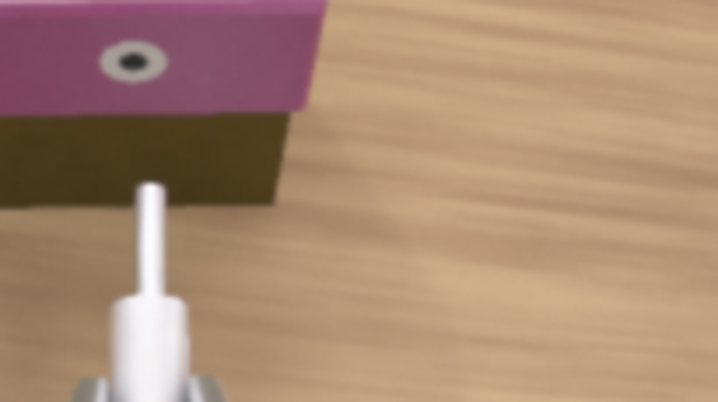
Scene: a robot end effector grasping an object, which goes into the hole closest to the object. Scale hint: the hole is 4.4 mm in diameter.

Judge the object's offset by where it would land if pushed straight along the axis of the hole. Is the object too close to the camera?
No.
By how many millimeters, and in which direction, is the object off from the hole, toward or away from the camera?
8.5 mm away from the camera
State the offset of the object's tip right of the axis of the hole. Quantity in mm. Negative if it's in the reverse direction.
2.1
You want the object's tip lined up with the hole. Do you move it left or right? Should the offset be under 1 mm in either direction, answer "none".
Left
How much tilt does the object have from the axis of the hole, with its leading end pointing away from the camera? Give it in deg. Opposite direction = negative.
-5
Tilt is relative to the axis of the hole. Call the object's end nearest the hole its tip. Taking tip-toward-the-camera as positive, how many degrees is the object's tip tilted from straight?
5 degrees
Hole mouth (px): (133, 62)
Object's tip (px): (150, 187)
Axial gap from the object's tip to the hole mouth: 15.5 mm
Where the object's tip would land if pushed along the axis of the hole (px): (148, 96)
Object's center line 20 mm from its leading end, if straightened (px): (152, 318)
